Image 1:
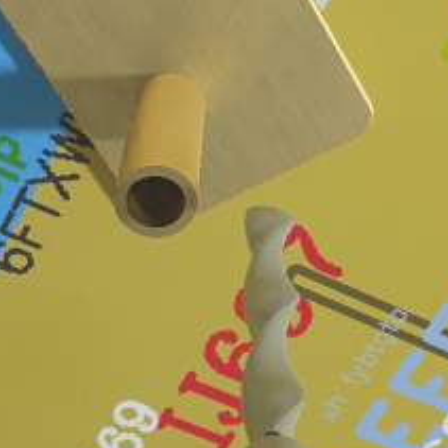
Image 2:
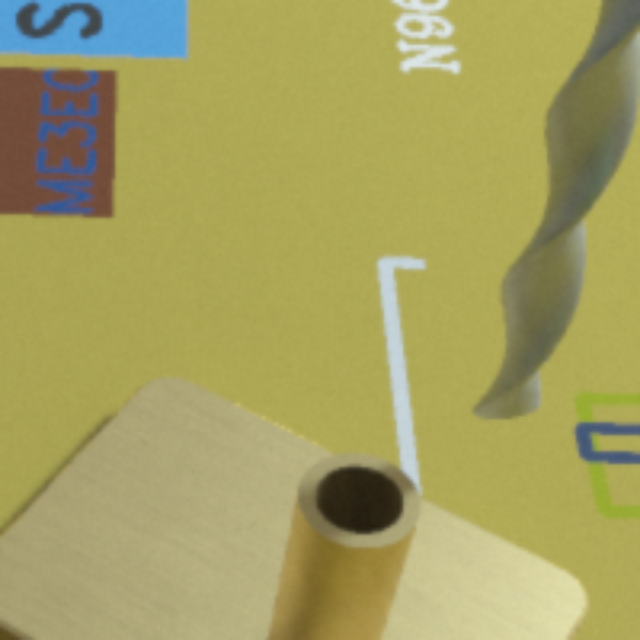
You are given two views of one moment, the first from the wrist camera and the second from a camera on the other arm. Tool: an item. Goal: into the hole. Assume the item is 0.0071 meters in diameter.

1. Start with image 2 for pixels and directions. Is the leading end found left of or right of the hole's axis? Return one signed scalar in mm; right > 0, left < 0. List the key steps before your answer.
Leading end at (506, 406), hole at (359, 499)
Gap along the axis ≈ 5.0 mm
Pushed straight in, it lands at (494, 441)
Its miss has a component of 112.9 px right
Scale that way ≈ 10.28 px/mm
Offset = 112.9 / 10.28 = 11.0 mm
Final answer: 11.0
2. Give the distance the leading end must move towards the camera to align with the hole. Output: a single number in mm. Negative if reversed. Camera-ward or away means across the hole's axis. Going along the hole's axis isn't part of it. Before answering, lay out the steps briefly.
Image 2: leading end at (506, 406), hole at (359, 499)
Image 1: leading end at (269, 216), hole at (155, 202)
Let g be the gap along the axis, d the offset away from image 2's camera, and s the offset to the right in image 2
s ≈ 11.0 mm
In image 2 it looks 12.0 mm out along the axis: 0.66 g + 0.75 d - 0.04 s = 12.0
In image 1 it looks 0.1 mm out along the axis: 0.54 g - 0.67 d + 0.51 s = 0.1
Solving: g = 5.0 mm, d = 12.2 mm
Final answer: 12.2
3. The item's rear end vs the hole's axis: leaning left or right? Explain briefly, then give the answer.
Leading end at (506, 406)
30 mm back along its center line: (582, 147)
If it were straight, that would be at (594, 153)
The difference has a component of 13.2 px left
At about 12.45 px/mm, that's 13.2 / 12.45 = 1.1 mm
Its rear end leans asin(1.1 / 30) = 2° that way, so its leading end points right
Final answer: Left
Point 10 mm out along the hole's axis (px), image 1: (149, 242)
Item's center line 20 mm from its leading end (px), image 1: (271, 302)
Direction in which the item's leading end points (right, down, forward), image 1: [-0.03, -0.32, 0.95]
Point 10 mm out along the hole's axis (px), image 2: (377, 429)
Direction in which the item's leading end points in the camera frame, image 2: [0.01, 0.59, 0.80]
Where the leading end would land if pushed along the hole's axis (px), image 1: (269, 197)
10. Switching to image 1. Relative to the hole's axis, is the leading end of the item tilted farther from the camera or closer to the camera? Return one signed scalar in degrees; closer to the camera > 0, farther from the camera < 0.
-2
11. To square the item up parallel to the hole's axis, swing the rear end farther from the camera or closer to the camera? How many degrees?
2° farther
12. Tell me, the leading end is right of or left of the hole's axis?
Right
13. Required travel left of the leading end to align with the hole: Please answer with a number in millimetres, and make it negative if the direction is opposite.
16.3
